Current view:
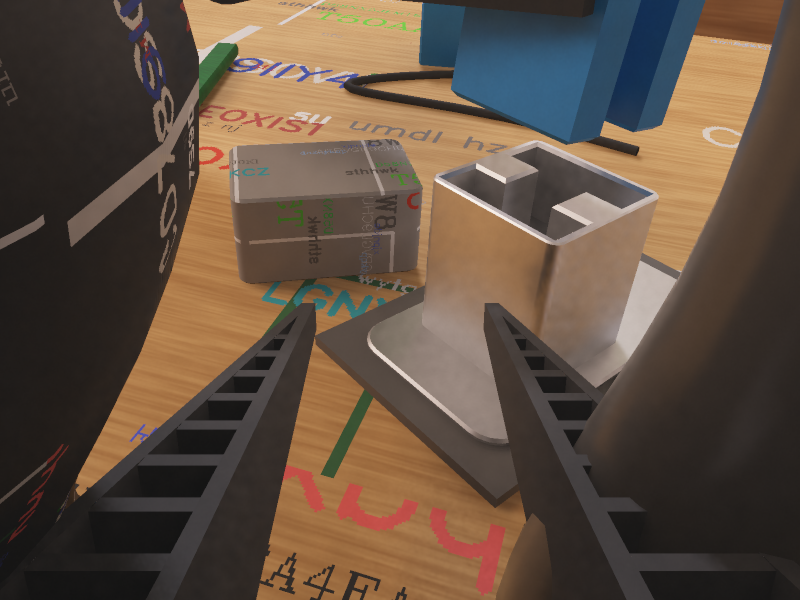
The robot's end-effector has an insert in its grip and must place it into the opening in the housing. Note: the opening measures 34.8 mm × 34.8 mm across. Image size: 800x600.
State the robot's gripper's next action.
Swing the insert's rear end 4.3 deg to the left and 5.4 deg nearer to the camera, pivoting on its tip. Move the insert 1 mm to the right and 1 mm further from the camera. Then guide it straight in.

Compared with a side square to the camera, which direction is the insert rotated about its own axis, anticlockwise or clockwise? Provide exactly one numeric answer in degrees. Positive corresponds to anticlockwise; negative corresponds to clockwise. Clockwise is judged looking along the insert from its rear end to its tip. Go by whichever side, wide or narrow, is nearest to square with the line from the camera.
-35.3

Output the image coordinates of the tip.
(554, 112)

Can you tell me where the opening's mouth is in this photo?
(545, 185)

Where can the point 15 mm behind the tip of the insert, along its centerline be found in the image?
(573, 42)

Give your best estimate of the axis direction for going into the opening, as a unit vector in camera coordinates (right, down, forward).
[-0.04, 0.80, 0.59]

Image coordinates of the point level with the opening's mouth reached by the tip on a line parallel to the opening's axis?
(541, 186)
